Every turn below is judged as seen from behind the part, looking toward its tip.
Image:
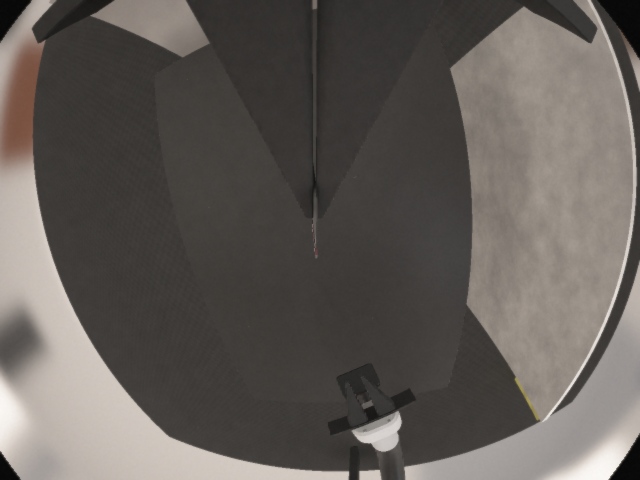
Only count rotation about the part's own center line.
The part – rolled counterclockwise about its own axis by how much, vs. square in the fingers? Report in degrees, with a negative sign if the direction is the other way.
5
